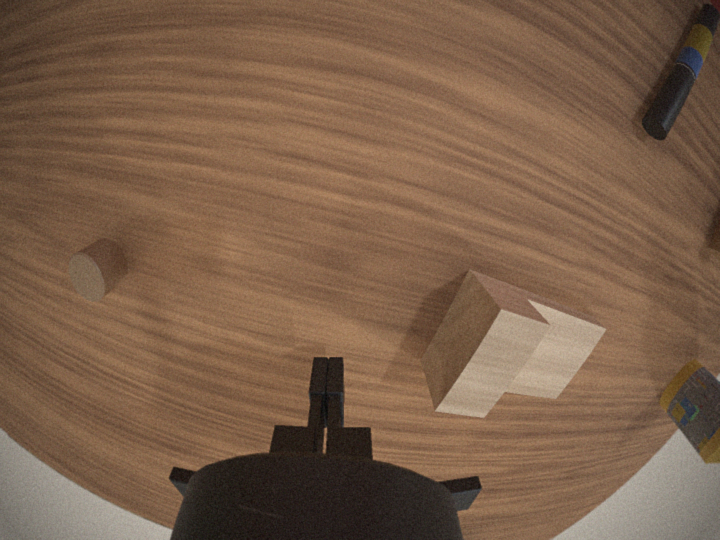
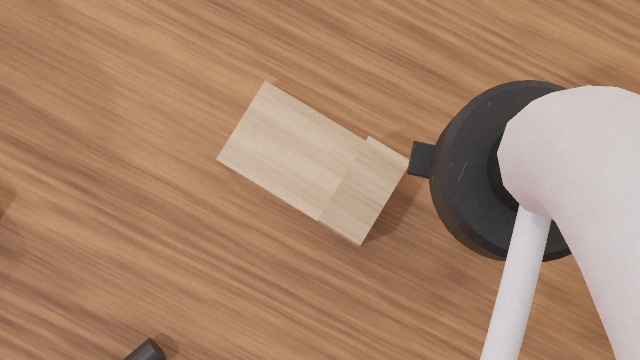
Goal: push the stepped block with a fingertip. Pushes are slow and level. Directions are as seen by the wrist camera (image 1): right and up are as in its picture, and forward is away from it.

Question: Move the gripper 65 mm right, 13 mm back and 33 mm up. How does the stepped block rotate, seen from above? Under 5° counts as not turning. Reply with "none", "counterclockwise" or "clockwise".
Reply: clockwise

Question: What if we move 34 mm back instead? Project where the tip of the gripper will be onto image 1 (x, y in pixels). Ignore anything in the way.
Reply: (321, 404)
